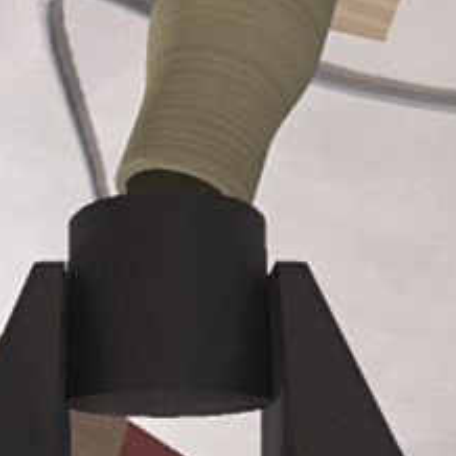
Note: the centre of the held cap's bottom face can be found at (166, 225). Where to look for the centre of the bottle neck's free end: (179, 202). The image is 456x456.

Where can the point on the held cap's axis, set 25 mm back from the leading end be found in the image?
(168, 395)
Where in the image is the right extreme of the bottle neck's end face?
(243, 224)
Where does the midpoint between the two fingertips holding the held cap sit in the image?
(167, 273)
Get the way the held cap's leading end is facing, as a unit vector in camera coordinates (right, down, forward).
[0.00, -0.97, 0.24]
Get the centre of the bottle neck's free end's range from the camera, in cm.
14.4 cm
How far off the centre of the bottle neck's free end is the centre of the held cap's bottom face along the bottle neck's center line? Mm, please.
10.6 mm
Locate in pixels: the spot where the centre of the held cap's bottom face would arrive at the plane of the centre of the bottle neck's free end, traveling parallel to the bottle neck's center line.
(186, 165)
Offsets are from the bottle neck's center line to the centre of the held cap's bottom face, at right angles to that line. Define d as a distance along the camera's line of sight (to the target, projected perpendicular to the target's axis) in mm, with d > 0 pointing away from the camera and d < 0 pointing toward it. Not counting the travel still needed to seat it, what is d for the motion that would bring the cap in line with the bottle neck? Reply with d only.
11.5
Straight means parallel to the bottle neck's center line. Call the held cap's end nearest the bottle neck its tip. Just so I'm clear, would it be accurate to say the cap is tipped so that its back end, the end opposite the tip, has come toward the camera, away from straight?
No
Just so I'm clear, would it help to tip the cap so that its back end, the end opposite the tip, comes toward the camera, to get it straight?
Yes
